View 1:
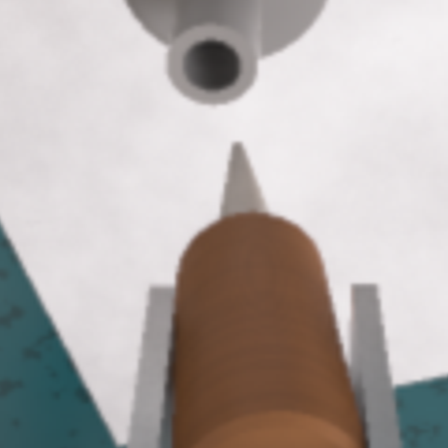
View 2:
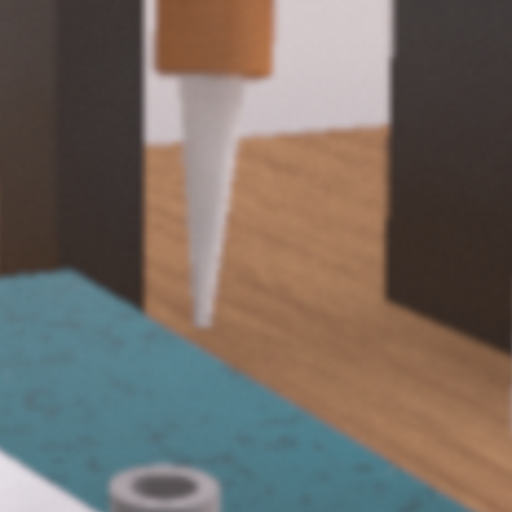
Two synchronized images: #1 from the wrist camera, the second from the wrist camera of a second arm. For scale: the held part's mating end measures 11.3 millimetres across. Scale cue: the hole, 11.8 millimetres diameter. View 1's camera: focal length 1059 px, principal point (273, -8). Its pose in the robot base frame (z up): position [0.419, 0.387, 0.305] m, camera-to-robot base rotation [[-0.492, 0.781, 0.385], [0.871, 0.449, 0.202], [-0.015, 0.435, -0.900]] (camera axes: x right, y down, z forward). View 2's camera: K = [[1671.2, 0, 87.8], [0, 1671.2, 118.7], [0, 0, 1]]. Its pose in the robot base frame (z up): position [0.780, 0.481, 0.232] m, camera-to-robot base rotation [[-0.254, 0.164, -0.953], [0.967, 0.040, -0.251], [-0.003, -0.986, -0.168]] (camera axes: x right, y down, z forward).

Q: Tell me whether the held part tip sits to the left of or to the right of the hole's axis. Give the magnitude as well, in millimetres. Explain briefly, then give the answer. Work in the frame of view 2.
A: Tip at (201, 326), hole at (164, 486)
Gap along the axis ≈ 27.7 mm
Pushed straight in, it lands at (200, 483)
Its miss has a component of 36.6 px right
Scale that way ≈ 5.91 px/mm
Offset = 36.6 / 5.91 = 6.2 mm
So: 6.2 mm right
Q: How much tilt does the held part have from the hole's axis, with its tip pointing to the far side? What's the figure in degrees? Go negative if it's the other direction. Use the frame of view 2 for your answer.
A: -11
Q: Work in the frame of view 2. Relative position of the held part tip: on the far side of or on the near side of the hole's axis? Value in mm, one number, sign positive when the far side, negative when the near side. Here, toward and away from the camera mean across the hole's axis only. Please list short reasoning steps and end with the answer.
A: View 2: tip at (201, 326), hole at (164, 486)
View 1: tip at (237, 147), hole at (211, 65)
Let g be the gap along the axis, d the offset away from view 2's camera, and s the offset to the right in view 2
s ≈ 6.2 mm
In view 2 it looks 26.2 mm out along the axis: 0.93 g + 0.38 d = 26.2
In view 1 it looks 13.5 mm out along the axis: 0.5 g - 0.85 d + 0.15 s = 13.5
Solving: g = 27.6 mm, d = 1.4 mm
So: 1.4
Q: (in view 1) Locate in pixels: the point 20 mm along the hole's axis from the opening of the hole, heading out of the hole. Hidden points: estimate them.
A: (204, 120)
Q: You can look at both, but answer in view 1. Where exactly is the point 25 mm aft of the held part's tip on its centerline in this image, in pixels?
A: (244, 216)
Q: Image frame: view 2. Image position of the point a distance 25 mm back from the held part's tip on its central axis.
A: (208, 176)
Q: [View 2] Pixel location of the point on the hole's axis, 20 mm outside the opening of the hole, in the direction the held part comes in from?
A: (164, 373)
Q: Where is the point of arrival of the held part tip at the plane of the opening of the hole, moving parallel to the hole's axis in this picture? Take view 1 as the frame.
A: (244, 68)
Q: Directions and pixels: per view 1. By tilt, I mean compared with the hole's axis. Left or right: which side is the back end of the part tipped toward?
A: Right
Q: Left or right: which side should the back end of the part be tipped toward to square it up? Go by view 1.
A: Left
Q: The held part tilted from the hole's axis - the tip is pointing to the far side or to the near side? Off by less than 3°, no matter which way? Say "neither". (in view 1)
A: far side
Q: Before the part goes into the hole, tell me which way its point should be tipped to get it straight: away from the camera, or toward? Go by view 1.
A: Toward
